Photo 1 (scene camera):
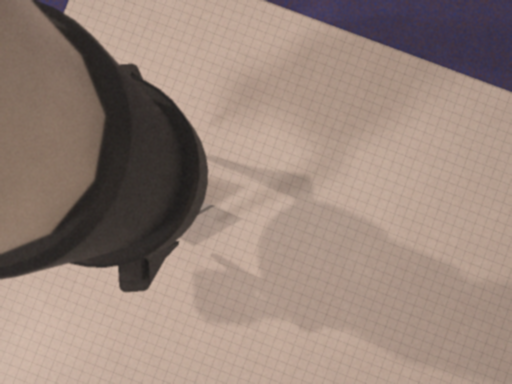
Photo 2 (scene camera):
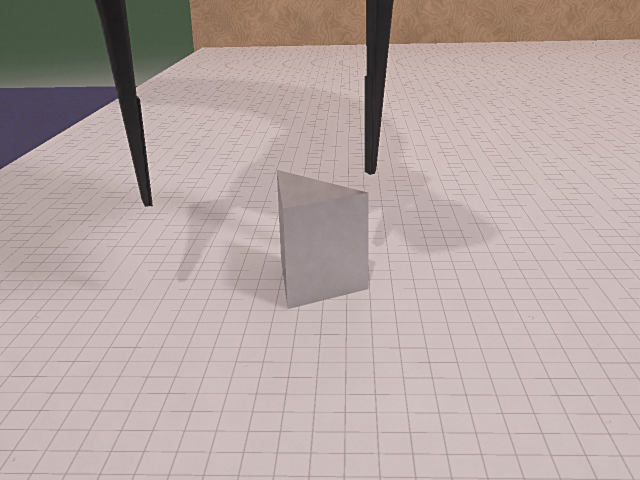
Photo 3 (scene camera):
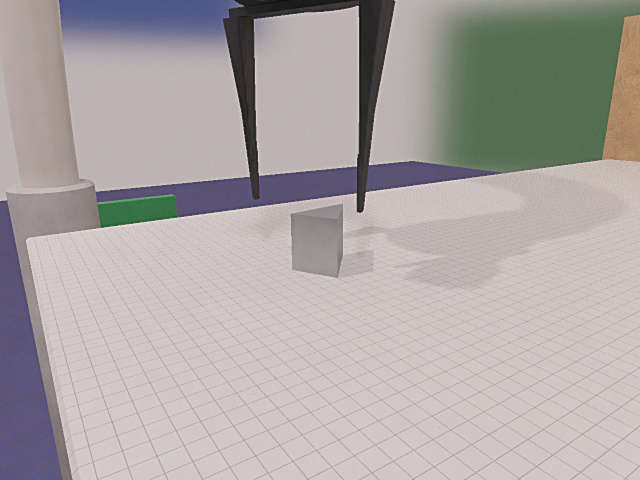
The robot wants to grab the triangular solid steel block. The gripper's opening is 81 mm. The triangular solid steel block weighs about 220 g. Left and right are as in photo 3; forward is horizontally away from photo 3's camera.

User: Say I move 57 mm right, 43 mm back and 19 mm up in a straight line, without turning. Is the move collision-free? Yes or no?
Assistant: Yes
